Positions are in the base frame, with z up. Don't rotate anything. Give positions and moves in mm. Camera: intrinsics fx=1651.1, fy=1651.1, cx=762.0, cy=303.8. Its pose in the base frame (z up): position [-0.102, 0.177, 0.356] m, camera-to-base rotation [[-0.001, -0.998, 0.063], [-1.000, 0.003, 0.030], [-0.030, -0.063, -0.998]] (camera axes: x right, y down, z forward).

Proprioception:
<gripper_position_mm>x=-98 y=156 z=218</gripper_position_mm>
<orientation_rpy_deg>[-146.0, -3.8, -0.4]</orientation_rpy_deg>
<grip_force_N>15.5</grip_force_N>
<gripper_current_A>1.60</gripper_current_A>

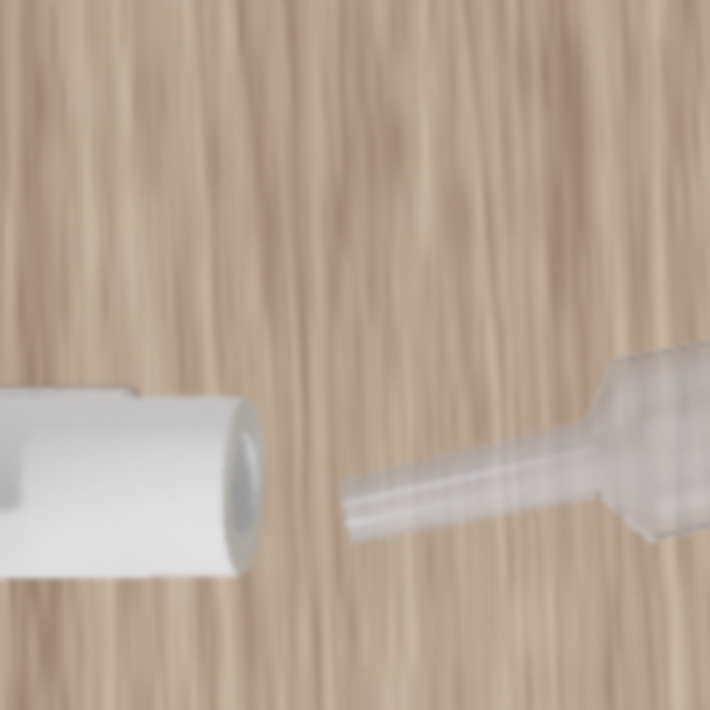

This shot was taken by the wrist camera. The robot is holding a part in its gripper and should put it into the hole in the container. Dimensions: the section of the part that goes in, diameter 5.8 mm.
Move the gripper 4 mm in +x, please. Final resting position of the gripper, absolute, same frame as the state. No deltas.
x=-94 y=156 z=218
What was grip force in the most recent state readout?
15.5 N
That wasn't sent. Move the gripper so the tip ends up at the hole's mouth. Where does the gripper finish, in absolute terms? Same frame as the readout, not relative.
x=-97 y=170 z=199
